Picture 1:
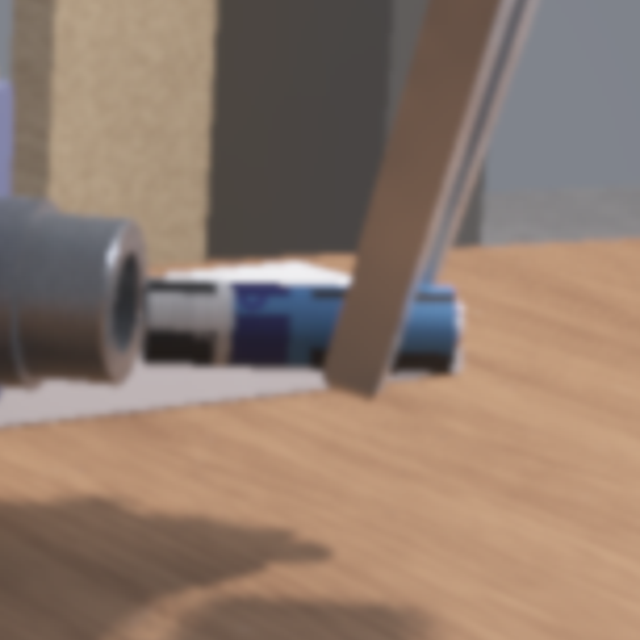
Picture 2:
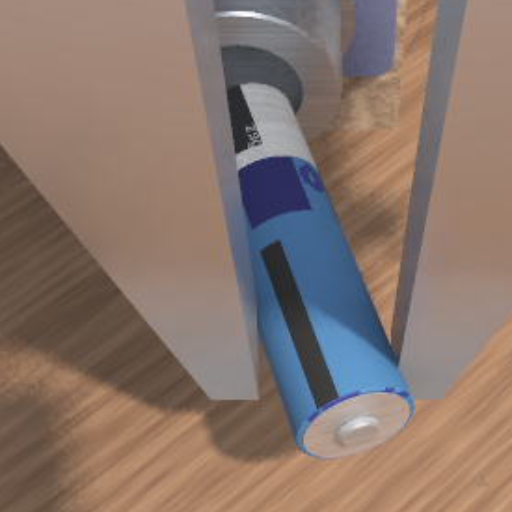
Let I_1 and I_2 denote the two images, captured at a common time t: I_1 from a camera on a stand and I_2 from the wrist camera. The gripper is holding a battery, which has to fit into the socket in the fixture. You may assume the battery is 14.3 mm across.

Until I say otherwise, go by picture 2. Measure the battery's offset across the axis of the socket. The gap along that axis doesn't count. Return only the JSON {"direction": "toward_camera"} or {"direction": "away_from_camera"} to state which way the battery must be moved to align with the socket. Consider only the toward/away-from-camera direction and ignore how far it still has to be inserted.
{"direction": "toward_camera"}
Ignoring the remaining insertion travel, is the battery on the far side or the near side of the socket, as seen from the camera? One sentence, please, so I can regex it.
It is on the far side.
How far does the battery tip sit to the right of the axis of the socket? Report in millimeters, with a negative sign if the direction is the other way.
+0.1
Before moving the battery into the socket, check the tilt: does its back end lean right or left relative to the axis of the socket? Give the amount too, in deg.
right, 17.5°
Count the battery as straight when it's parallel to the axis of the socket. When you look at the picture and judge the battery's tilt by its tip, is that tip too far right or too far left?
The tip is too far left.
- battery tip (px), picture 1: x=143, y=320
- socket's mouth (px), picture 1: x=127, y=302
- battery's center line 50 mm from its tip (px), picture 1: x=452, y=331
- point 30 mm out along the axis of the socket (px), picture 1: x=309, y=319
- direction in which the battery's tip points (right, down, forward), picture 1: [-1.00, -0.04, -0.04]
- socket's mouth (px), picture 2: x=241, y=92
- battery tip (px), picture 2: x=240, y=122
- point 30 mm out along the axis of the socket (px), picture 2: x=232, y=268
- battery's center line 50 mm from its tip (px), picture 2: x=357, y=426
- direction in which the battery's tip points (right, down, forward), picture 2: [-0.30, -0.80, 0.52]
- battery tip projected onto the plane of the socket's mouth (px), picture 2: x=241, y=106
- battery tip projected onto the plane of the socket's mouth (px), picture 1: x=126, y=319
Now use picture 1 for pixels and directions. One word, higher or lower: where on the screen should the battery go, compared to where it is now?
higher
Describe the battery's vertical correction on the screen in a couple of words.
Move it up
